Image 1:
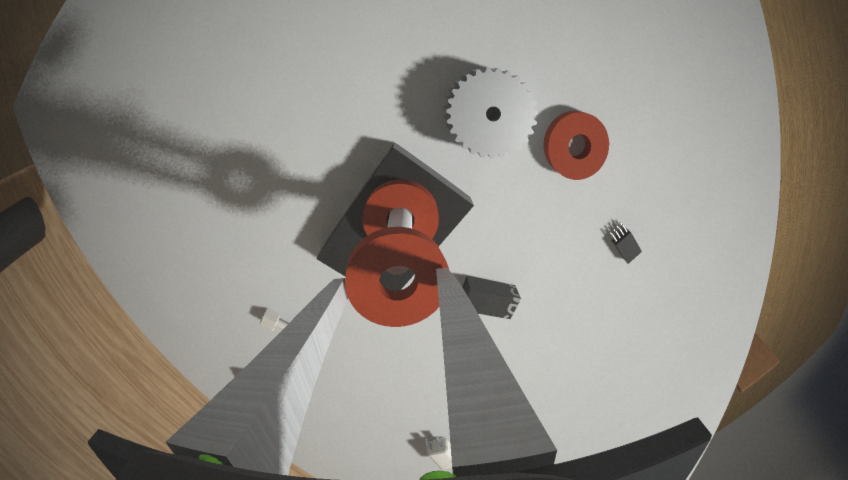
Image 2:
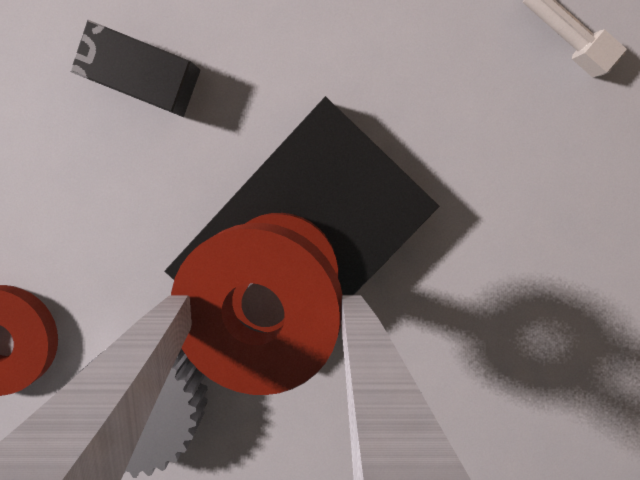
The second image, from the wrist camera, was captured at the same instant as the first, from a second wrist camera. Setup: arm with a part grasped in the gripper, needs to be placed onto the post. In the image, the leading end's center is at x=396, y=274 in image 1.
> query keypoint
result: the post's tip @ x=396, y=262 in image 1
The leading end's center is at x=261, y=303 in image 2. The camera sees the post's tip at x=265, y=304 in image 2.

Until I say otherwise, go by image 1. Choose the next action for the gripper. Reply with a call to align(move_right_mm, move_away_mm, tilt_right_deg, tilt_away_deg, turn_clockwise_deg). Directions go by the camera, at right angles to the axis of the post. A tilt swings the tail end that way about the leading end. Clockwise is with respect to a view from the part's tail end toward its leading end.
align(-0.6, -1.7, -7, 7, 0)
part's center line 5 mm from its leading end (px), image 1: x=397, y=279
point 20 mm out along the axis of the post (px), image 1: x=393, y=288
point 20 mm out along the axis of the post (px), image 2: x=256, y=323
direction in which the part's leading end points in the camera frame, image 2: [0.15, -0.20, 0.97]
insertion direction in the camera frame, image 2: [0.00, -0.12, 0.99]
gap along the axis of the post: 6.9 mm
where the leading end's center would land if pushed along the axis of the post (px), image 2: x=264, y=297
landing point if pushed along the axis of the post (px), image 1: x=397, y=265

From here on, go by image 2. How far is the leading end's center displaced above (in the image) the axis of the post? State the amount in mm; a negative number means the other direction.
1.8

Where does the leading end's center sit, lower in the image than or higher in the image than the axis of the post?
higher

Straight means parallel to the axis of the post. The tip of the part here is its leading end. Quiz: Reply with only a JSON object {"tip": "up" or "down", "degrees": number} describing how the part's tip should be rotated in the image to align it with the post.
{"tip": "down", "degrees": 5}

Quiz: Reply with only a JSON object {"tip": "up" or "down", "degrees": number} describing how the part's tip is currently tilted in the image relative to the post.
{"tip": "up", "degrees": 5}
